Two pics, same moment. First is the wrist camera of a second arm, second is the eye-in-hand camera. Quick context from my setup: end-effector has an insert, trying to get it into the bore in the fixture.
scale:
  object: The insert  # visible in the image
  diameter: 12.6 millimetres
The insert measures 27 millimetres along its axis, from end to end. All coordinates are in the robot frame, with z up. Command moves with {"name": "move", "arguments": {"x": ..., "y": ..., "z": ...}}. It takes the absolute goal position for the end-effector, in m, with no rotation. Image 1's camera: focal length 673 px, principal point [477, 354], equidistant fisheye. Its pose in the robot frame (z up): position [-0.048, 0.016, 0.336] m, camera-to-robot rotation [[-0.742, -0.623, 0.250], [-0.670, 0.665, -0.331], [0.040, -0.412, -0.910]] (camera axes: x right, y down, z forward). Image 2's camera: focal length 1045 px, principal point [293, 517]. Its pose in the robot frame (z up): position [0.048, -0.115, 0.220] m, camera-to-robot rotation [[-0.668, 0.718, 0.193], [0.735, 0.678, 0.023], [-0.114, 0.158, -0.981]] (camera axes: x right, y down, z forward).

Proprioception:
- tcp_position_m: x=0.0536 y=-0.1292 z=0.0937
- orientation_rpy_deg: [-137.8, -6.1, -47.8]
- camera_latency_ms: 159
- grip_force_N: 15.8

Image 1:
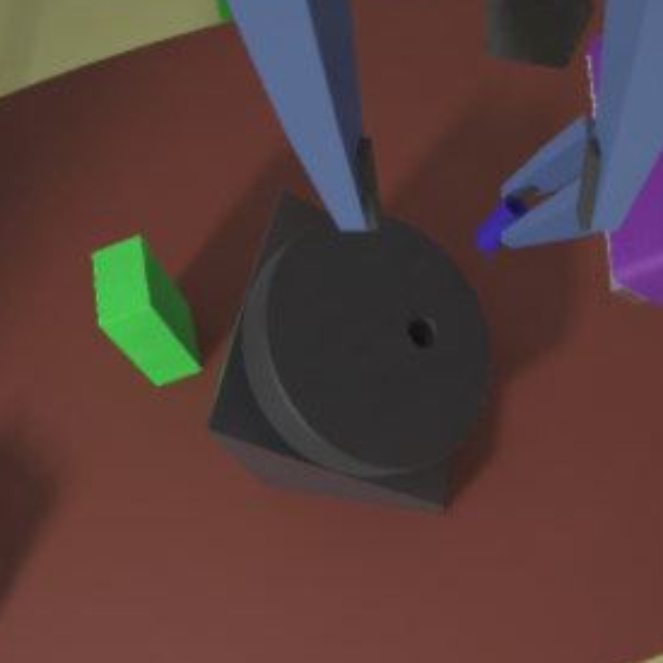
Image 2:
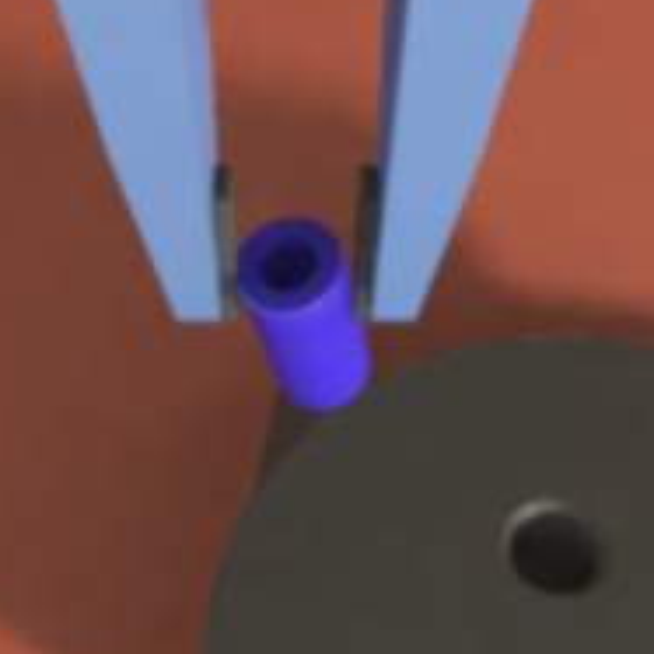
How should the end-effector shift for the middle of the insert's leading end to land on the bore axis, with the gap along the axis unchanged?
{"name": "move", "arguments": {"x": 0.0343, "y": -0.0954, "z": 0.0962}}
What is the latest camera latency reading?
159 ms
